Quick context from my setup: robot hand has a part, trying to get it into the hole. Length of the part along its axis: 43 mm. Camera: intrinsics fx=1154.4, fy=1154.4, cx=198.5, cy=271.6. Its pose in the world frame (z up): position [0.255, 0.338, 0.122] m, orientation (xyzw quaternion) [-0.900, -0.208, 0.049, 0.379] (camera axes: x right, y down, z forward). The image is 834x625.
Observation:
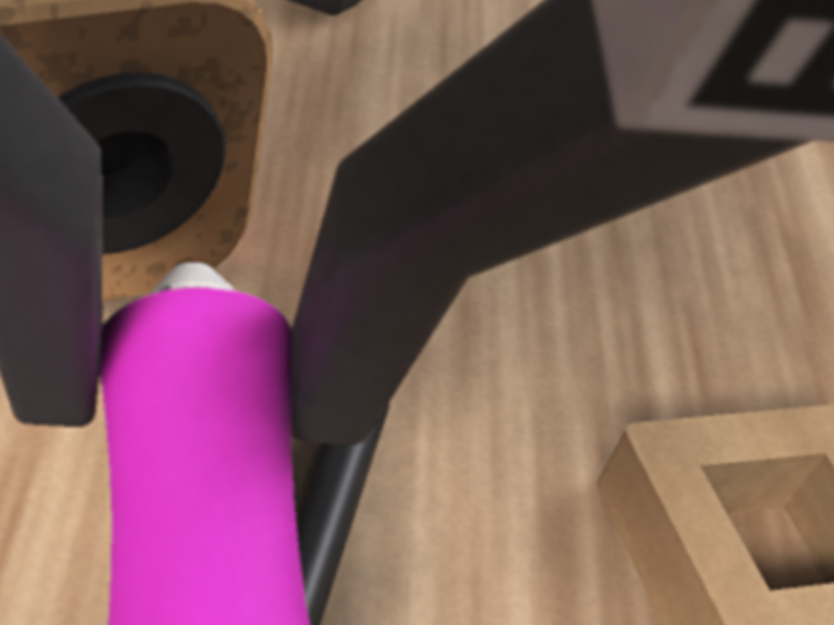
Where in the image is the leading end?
[191, 277]
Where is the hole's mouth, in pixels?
[121, 175]
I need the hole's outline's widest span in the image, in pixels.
111
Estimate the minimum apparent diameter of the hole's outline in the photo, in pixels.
81
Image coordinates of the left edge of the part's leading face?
[168, 281]
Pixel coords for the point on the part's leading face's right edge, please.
[214, 273]
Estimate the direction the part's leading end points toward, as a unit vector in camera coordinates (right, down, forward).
[-0.04, -0.81, 0.59]
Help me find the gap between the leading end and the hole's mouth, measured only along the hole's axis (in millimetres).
21
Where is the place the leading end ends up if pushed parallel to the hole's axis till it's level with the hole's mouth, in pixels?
[125, 132]
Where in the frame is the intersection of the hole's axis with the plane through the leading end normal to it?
[184, 320]
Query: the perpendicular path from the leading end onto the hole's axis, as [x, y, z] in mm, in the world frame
[-0.2, -0.2, -5.8]
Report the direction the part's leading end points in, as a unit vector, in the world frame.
[-0.46, 0.88, 0.15]
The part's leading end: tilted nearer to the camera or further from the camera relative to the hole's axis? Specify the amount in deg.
3.2 deg nearer
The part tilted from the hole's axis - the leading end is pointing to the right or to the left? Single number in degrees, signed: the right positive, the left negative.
17.4
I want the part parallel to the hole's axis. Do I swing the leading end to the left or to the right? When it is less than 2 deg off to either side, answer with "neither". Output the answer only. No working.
left
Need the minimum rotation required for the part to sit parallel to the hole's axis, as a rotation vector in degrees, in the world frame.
[-6, -6, 15]
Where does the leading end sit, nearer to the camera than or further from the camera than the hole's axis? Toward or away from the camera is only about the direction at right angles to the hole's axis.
nearer
